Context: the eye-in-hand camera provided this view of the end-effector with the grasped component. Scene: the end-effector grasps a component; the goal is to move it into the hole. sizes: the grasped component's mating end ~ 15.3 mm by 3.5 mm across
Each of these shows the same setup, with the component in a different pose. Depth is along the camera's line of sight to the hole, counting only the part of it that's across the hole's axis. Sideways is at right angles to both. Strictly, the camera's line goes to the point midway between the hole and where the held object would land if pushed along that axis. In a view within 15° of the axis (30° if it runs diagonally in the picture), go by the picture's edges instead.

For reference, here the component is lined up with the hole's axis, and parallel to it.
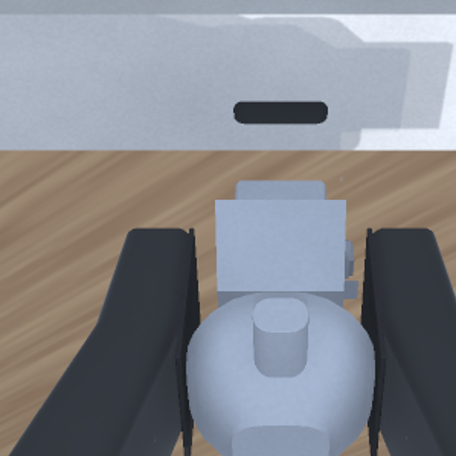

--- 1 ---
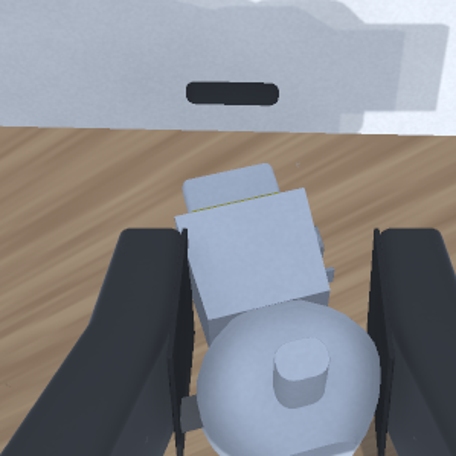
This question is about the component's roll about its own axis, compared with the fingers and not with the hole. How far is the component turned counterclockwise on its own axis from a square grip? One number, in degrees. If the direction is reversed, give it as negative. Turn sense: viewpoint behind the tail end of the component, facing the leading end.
-1.7
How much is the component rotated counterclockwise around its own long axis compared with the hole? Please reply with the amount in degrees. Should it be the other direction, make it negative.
1.6
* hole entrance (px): (232, 93)

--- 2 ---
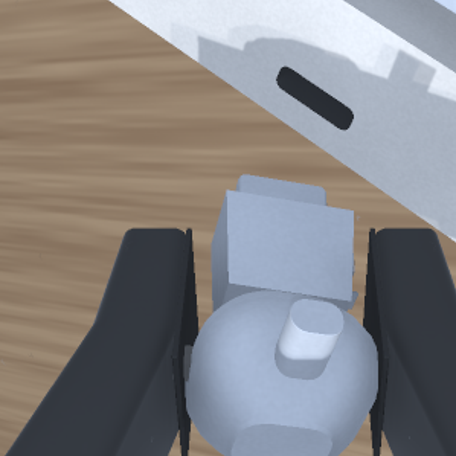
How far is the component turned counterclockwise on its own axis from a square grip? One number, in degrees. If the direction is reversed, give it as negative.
-13.3
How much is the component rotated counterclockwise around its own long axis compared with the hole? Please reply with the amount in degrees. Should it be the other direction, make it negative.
4.6
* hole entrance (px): (314, 98)

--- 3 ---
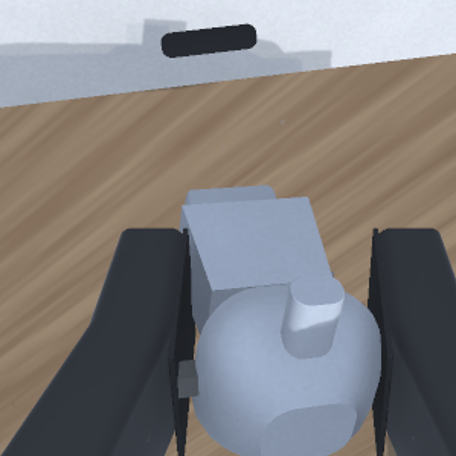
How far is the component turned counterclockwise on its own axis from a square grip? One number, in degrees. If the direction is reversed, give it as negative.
-8.5
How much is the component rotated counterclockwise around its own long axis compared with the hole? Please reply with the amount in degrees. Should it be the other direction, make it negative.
-12.1
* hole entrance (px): (209, 41)

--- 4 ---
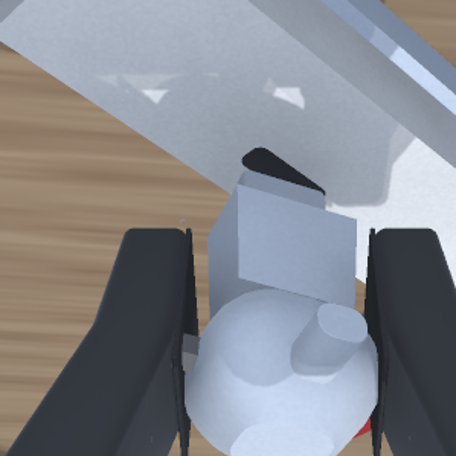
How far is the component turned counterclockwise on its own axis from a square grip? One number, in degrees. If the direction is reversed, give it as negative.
-23.1
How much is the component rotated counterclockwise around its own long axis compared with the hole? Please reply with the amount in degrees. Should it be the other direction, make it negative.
22.8
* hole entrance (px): (284, 177)

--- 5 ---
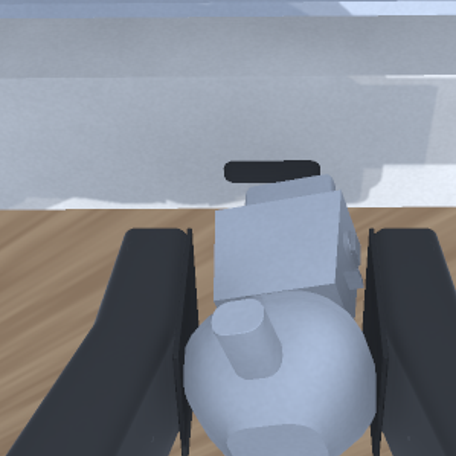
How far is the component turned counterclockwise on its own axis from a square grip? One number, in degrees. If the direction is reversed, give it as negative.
15.9
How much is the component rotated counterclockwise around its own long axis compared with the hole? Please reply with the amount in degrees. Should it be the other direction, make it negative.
15.4
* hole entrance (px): (272, 171)

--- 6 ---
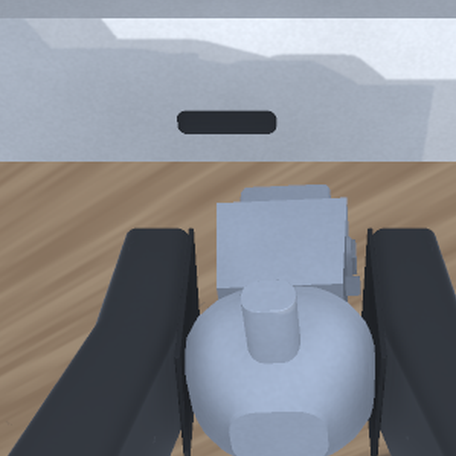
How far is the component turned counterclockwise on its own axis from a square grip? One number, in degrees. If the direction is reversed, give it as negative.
4.5
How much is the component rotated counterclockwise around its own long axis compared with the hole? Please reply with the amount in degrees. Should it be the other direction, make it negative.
4.5
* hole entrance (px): (226, 122)

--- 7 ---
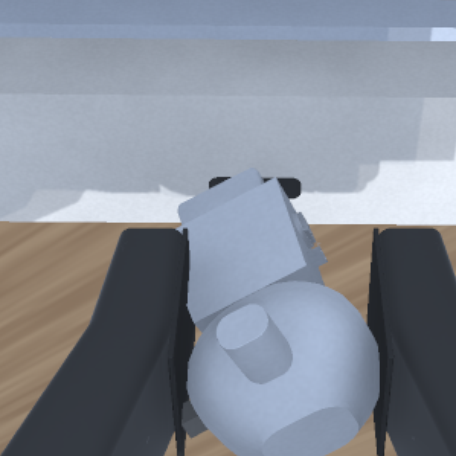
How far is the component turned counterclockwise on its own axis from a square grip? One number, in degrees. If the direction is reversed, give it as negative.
21.3
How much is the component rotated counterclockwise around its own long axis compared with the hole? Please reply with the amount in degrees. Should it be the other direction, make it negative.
22.1
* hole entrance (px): (255, 188)
